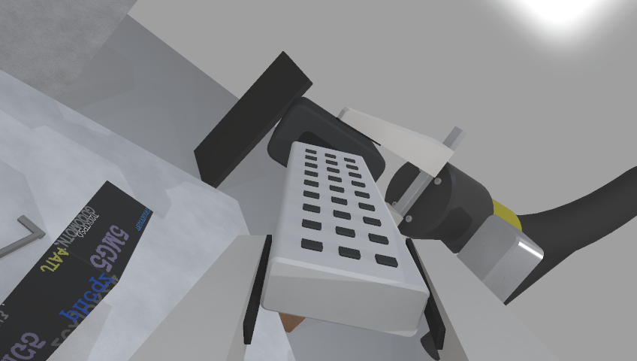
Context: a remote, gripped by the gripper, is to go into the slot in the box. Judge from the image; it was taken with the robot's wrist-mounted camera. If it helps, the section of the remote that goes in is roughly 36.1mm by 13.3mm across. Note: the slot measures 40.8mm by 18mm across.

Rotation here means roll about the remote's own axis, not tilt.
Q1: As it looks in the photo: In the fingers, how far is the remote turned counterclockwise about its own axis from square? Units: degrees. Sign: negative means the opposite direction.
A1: -12

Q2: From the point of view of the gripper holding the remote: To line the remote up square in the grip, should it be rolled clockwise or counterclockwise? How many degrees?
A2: 12° counterclockwise

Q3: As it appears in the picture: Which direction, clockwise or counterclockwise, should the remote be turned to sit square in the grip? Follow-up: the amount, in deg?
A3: 12° counterclockwise
